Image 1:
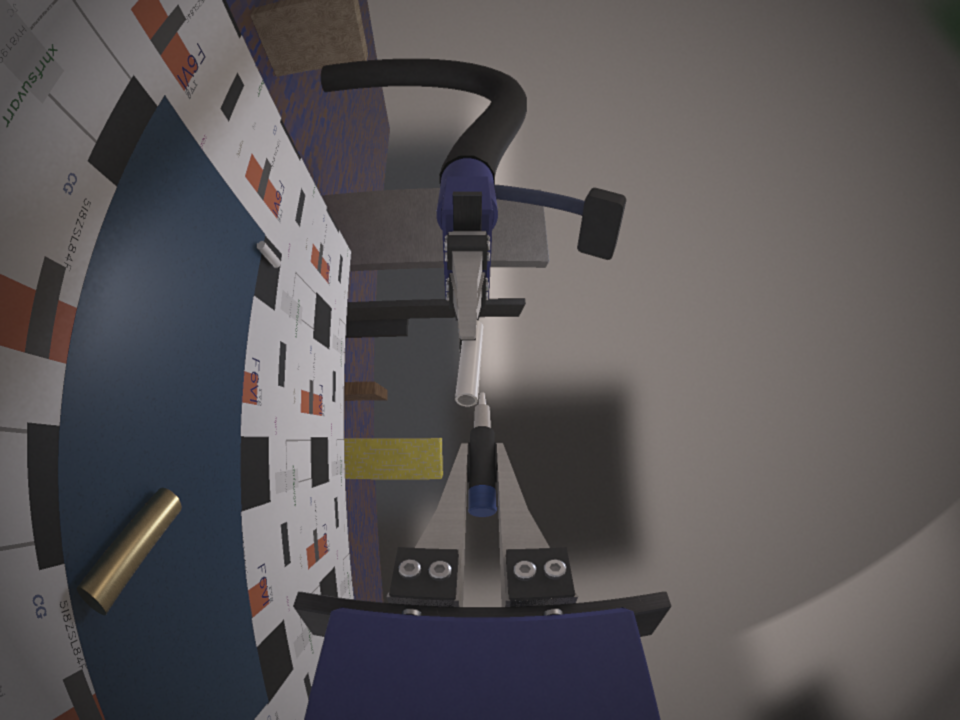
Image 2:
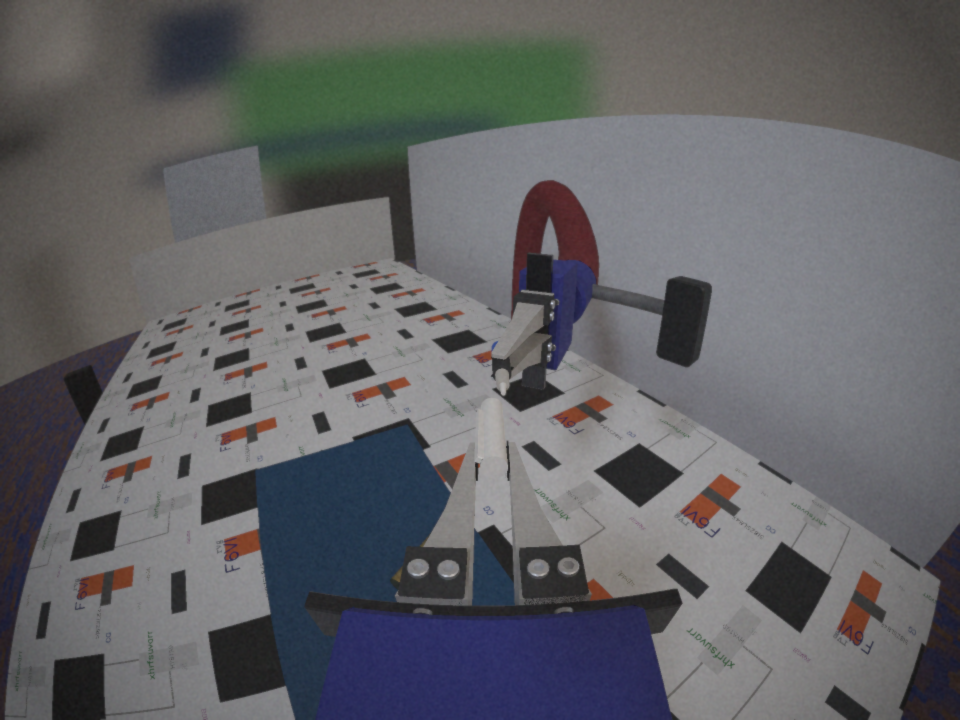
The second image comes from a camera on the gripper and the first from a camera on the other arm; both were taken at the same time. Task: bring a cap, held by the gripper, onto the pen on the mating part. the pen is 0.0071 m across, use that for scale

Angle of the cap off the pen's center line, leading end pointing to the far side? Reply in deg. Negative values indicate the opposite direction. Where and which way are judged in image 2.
3

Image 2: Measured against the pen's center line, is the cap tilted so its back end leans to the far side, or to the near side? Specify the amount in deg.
3 deg to the near side

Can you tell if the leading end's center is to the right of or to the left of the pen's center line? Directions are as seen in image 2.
Left

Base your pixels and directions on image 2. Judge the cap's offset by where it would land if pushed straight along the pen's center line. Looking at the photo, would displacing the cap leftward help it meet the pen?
No

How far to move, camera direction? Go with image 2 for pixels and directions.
7.0 mm toward the camera.
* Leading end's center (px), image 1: (466, 400)
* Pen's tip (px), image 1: (482, 393)
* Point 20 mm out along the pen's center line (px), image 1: (482, 360)
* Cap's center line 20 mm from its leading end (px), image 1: (469, 367)
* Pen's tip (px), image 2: (503, 393)
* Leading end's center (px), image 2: (491, 407)
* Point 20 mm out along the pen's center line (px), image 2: (505, 415)
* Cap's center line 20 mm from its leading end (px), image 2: (492, 428)
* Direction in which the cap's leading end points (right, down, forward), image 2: [0.00, -0.37, 0.93]
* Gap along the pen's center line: 0.4 mm
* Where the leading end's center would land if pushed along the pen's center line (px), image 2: (491, 406)
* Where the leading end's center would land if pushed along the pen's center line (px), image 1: (466, 401)
